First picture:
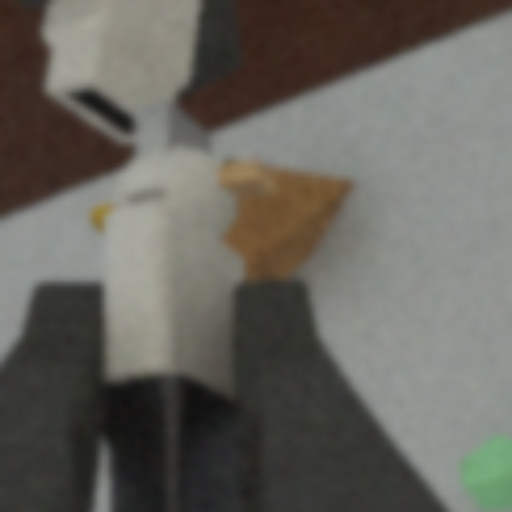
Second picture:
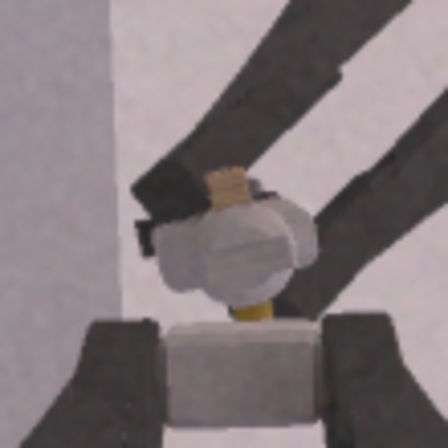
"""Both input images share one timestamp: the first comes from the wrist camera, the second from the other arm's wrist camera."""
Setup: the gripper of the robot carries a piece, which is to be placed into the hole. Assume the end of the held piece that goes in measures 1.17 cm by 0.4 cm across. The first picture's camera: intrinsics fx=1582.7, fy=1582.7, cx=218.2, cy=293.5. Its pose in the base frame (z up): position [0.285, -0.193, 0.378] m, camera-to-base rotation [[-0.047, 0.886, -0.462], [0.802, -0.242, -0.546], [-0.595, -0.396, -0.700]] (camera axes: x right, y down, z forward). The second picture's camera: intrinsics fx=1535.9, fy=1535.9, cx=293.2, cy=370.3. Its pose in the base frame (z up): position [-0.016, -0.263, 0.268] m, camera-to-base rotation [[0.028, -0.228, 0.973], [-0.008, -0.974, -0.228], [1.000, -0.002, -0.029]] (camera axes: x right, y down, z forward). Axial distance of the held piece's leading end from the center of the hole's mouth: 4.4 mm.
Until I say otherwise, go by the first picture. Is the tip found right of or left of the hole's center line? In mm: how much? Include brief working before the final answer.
Tip at (175, 121), hole at (109, 112)
Gap along the axis ≈ 4.4 mm
Pushed straight in, it lands at (180, 89)
Its miss has a component of 67.0 px right
Scale that way ≈ 8.18 px/mm
Offset = 67.0 / 8.18 = 8.2 mm
Answer: Right, 8.2 mm
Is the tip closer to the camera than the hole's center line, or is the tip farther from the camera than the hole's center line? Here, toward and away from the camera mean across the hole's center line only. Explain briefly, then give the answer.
Tip at (175, 121), hole at (109, 112)
Gap along the axis ≈ 4.4 mm
Pushed straight in, it lands at (180, 89)
Its miss has a component of 33.5 px closer to the camera
Scale that way ≈ 3.78 px/mm
Offset = 33.5 / 3.78 = 8.9 mm
Answer: Closer
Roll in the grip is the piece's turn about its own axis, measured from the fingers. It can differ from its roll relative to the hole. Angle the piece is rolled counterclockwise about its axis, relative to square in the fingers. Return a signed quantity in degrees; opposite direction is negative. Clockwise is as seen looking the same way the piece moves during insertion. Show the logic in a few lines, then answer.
Across its tip, its midline runs from (161, 124) to (189, 118)
Square in the fingers, that would run from (159, 121) to (191, 121)
So it's rolled about 27° counterclockwise
Answer: 27
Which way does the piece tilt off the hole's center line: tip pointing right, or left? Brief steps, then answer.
Tip at (175, 121)
30 mm back along its center line: (176, 363)
If it were straight, that would be at (142, 359)
The difference has a component of 34.3 px right
At about 8.88 px/mm, that's 34.3 / 8.88 = 3.9 mm
Its rear end leans asin(3.9 / 30) = 7° that way, so its tip points left
Answer: Left
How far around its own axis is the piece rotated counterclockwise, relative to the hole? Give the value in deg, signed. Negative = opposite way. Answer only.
-10
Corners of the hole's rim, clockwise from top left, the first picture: (63, 93), (91, 86), (153, 129), (125, 136)
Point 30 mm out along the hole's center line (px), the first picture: (74, 337)
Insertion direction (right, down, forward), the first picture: [0.11, -0.93, 0.36]
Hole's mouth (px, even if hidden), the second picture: (243, 359)
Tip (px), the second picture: (248, 263)
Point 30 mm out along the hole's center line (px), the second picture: (245, 338)
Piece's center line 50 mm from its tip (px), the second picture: (219, 225)
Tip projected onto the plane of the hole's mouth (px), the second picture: (248, 264)
